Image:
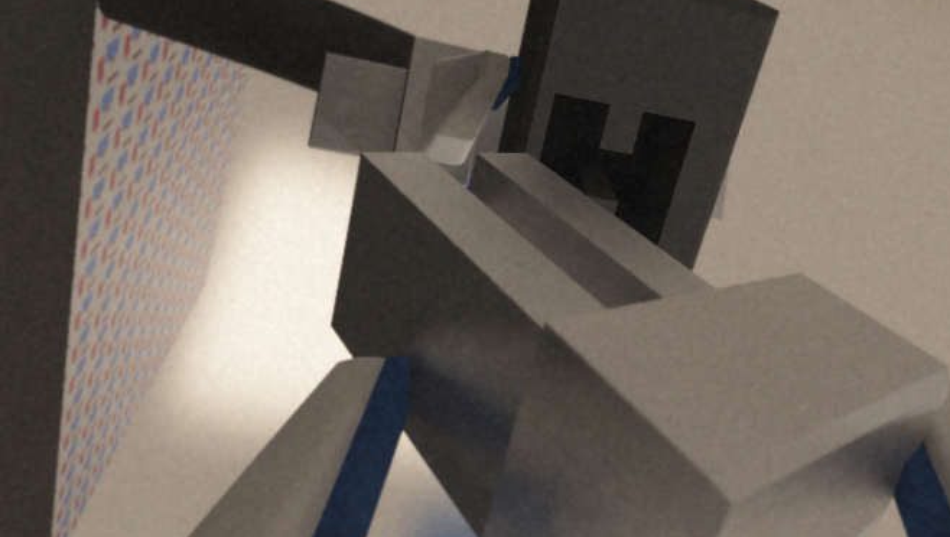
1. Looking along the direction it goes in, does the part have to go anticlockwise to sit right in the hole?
Yes
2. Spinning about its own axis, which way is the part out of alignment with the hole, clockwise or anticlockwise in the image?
It's out clockwise.
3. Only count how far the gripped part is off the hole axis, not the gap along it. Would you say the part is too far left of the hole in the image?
Yes
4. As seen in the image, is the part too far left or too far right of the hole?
Too far left
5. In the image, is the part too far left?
Yes
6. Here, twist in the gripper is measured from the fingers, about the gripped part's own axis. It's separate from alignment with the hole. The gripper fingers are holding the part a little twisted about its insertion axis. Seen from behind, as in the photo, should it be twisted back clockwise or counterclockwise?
Counterclockwise
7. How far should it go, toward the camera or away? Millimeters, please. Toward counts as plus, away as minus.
-7.2 mm
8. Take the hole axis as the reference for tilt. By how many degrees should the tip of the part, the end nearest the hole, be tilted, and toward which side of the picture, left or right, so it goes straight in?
29° to the right
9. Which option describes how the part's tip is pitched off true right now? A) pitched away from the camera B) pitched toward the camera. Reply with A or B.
B
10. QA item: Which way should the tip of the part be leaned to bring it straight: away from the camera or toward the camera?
The tip should be leaned 12° away from the camera.
